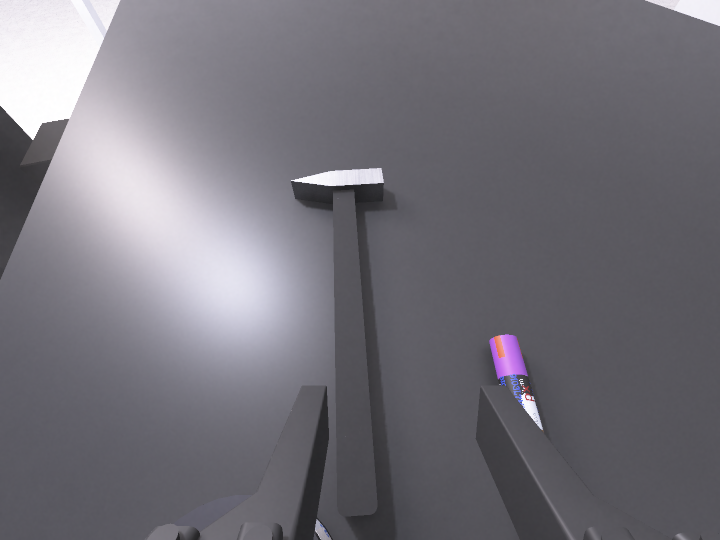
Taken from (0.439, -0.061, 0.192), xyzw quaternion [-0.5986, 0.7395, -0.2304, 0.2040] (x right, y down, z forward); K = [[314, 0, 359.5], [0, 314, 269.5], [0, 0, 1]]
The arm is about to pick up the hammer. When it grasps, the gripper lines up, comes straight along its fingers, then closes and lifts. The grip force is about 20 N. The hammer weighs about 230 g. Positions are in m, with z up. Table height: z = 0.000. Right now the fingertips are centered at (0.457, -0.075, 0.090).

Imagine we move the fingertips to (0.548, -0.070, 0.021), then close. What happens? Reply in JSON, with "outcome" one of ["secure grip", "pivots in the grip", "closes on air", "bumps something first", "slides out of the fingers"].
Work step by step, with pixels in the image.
Open fingertips: (311, 289) and (381, 288)
Their height above the table: 0.021 m
Way in: clear.
The fingers overlap it by 0.002 m from their tips.
Width at the pads: 0.017 m
Once gripped, the pads press on it about 5° from head-on.
Weight: about 230 g
Center of mass: (346, 201)
That's more twist than the pads can resist.
Answer: {"outcome": "pivots in the grip"}

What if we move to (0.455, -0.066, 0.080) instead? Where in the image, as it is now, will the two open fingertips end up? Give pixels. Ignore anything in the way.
(304, 432) and (445, 433)

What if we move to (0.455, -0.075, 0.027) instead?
(343, 448) and (441, 449)
